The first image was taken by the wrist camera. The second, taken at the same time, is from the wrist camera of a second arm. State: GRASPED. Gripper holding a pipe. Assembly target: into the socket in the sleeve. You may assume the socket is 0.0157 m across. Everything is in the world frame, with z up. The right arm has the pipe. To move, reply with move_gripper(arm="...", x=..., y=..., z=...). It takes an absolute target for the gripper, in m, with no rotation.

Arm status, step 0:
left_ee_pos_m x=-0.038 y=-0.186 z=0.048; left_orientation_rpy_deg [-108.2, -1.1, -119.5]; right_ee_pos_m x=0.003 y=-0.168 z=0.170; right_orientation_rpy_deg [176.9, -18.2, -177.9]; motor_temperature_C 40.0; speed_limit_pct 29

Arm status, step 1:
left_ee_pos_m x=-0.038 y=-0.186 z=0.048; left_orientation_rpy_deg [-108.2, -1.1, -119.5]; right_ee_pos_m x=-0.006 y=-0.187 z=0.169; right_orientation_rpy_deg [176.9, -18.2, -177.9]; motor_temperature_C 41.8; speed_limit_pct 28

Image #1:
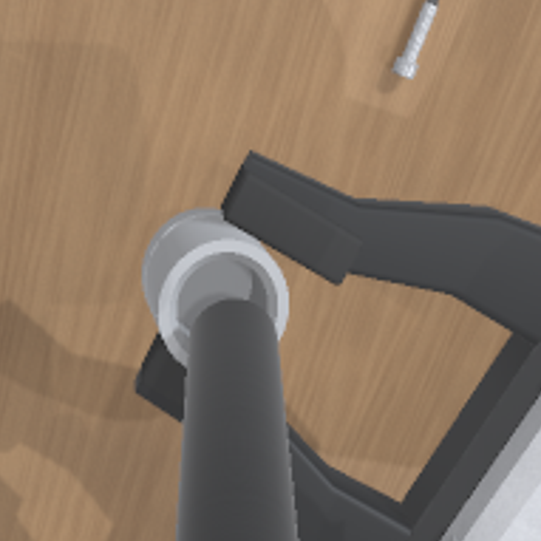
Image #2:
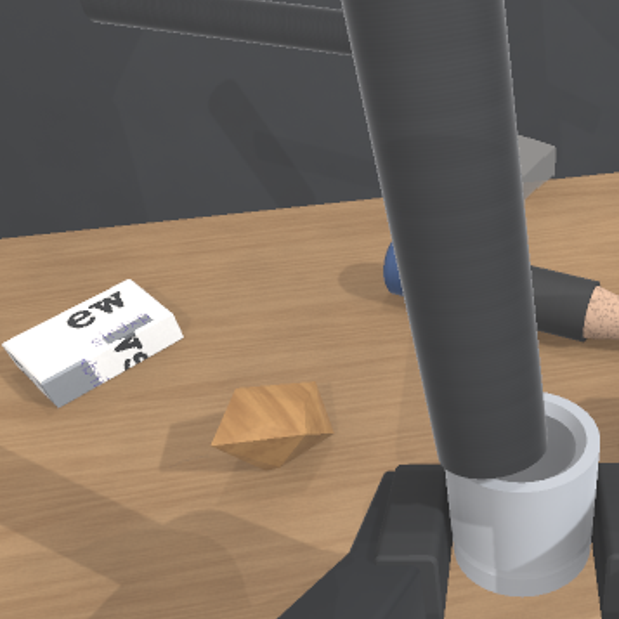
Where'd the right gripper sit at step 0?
x=0.003 y=-0.168 z=0.170
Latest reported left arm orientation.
[-108.2, -1.1, -119.5]
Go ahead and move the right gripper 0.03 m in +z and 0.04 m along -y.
move_gripper(arm="right", x=-0.006, y=-0.227, z=0.199)
